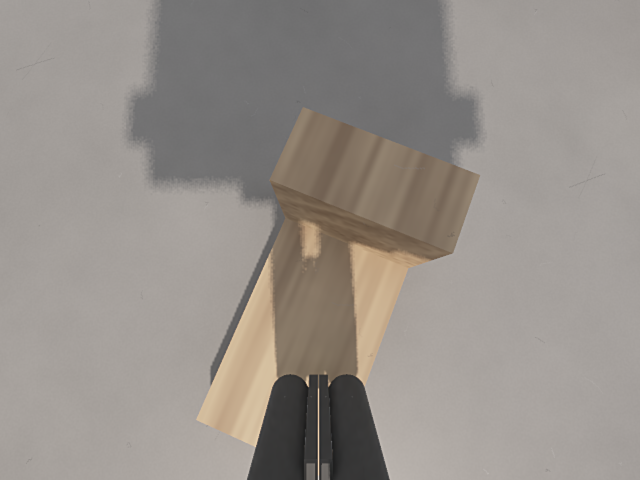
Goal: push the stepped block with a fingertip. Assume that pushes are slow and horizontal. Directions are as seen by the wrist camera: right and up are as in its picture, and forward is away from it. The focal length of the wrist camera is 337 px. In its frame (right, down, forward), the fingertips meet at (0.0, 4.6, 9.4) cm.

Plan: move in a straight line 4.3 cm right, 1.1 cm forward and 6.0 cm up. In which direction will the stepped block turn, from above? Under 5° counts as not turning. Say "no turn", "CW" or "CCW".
CCW

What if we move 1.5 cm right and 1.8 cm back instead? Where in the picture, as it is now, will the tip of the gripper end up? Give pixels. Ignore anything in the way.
(383, 444)
